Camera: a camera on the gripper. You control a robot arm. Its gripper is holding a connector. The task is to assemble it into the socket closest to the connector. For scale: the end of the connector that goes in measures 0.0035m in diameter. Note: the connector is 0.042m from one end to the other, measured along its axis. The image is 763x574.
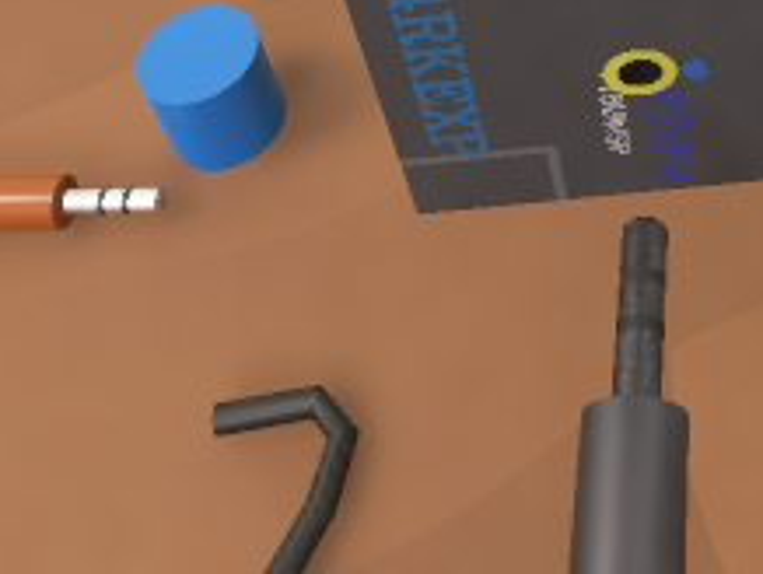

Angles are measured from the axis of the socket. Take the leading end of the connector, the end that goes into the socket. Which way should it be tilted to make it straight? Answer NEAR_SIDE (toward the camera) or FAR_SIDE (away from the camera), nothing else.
FAR_SIDE

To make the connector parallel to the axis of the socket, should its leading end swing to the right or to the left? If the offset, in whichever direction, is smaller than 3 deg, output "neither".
Left

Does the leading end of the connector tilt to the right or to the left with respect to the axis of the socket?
Right

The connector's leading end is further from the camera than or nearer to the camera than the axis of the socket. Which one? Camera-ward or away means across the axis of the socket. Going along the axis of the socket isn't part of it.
Further

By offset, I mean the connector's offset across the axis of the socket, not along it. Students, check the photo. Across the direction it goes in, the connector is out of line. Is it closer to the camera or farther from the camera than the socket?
Farther

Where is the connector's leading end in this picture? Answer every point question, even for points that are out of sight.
[645, 223]

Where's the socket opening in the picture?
[640, 72]

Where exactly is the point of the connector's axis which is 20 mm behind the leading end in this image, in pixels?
[630, 512]

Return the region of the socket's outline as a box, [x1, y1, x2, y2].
[617, 58, 663, 86]

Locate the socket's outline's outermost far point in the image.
[640, 86]

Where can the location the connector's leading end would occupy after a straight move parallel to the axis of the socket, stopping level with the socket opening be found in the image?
[638, 79]

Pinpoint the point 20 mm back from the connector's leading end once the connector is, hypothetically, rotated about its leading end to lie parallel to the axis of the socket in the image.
[661, 506]

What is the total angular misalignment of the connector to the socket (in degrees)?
6.5 deg
